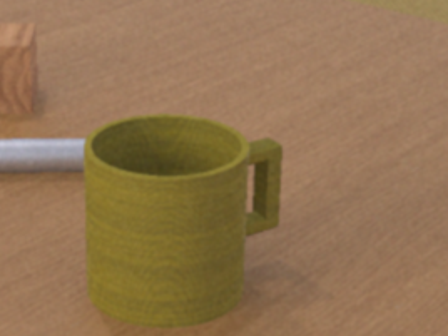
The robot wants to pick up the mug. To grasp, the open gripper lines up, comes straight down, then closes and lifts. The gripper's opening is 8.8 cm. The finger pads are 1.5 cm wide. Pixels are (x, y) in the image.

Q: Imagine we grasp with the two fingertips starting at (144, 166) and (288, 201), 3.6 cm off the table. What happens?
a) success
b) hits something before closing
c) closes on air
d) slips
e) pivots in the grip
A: a
